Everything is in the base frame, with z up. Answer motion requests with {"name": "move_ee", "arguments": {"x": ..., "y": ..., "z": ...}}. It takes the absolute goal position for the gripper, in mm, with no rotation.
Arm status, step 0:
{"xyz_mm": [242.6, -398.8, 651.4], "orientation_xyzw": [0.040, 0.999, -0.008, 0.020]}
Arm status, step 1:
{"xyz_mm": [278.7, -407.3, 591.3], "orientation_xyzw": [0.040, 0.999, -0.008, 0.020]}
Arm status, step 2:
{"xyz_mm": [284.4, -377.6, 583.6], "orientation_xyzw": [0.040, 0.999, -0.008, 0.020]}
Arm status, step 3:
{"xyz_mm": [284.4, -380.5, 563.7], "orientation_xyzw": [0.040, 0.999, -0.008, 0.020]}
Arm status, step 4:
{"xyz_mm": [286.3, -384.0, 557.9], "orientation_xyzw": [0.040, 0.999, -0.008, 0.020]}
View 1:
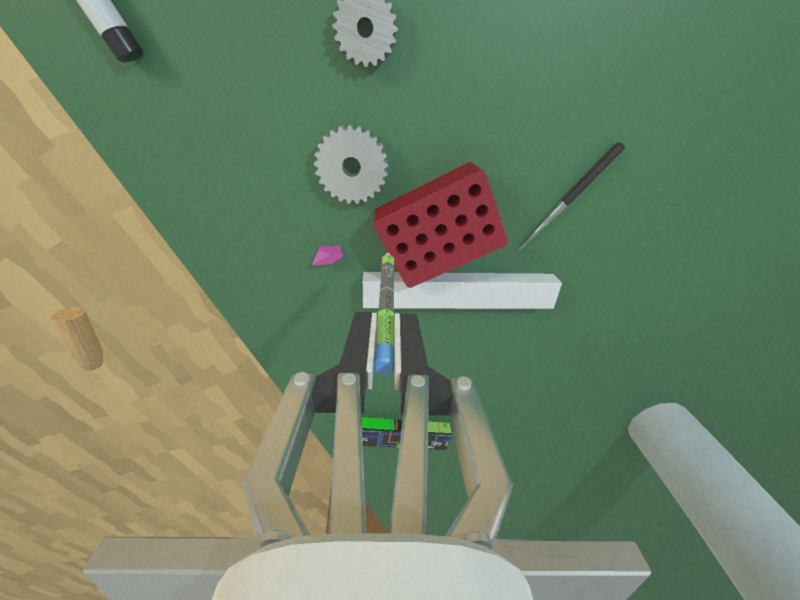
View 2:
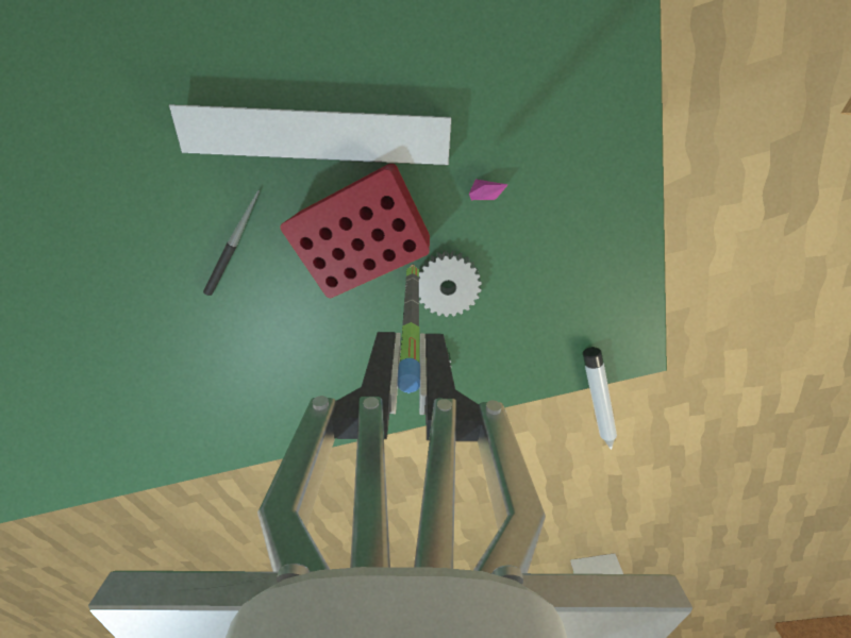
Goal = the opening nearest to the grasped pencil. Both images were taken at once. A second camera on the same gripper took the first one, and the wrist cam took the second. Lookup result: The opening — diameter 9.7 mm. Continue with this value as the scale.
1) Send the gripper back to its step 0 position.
{"name": "move_ee", "arguments": {"x": 242.6, "y": -398.8, "z": 651.4}}
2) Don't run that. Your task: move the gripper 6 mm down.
{"name": "move_ee", "arguments": {"x": 286.3, "y": -384.0, "z": 551.9}}
